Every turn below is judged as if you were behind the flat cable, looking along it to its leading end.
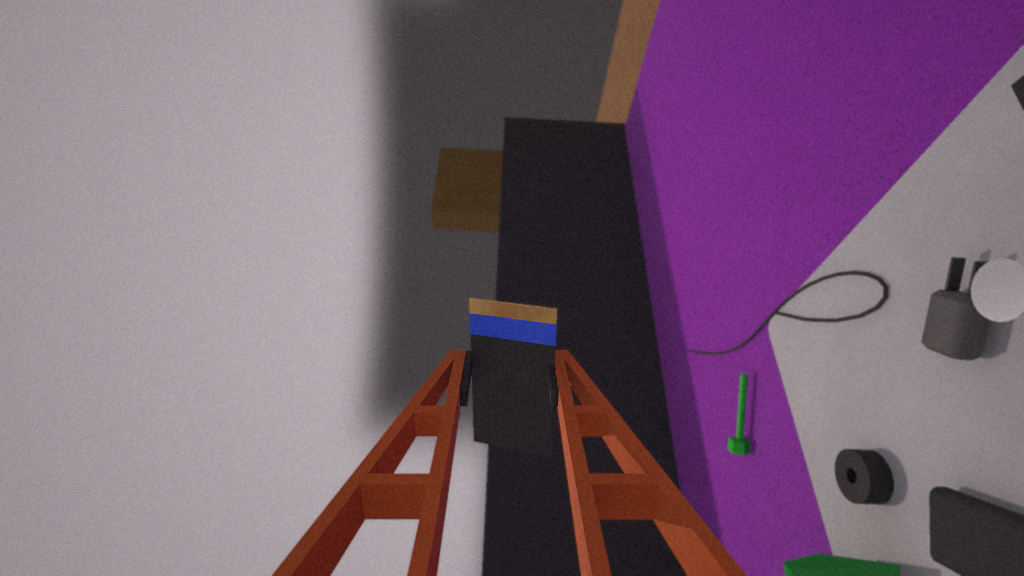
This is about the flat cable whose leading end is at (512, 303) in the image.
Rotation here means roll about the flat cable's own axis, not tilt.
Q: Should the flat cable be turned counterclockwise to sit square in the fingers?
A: no

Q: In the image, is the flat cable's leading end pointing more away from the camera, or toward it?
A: toward

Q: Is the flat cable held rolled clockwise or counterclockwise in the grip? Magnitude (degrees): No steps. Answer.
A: 17 deg counterclockwise
